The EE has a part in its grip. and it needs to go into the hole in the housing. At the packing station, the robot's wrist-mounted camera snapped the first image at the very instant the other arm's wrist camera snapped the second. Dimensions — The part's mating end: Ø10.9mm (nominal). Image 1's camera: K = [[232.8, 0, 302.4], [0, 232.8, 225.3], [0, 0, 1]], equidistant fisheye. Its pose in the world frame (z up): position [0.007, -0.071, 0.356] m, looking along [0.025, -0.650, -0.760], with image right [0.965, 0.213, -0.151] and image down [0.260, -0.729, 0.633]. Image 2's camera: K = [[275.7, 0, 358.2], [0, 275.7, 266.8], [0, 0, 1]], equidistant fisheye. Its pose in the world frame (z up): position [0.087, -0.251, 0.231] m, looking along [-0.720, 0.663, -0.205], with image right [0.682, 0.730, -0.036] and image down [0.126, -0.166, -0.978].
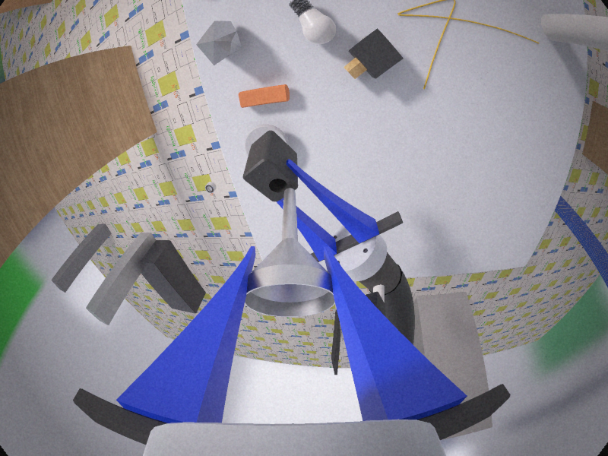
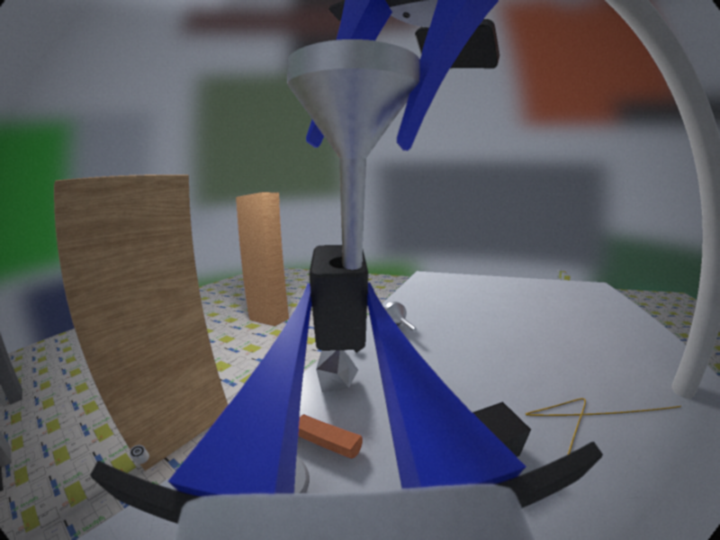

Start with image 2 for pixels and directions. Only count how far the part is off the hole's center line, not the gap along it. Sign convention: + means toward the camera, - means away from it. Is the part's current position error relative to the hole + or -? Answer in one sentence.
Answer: The error is +.
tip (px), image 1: (289, 192)
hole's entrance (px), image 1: (278, 185)
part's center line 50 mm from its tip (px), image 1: (289, 246)
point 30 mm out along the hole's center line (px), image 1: (276, 214)
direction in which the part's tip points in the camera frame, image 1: [-0.03, -0.77, 0.64]
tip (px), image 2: (352, 265)
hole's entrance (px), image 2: (343, 262)
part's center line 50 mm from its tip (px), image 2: (352, 151)
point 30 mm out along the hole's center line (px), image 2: (342, 201)
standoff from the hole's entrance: 2.9 mm
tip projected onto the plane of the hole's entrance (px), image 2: (352, 270)
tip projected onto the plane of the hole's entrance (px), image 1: (289, 189)

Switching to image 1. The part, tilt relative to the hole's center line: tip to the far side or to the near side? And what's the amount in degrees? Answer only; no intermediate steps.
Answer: 0°
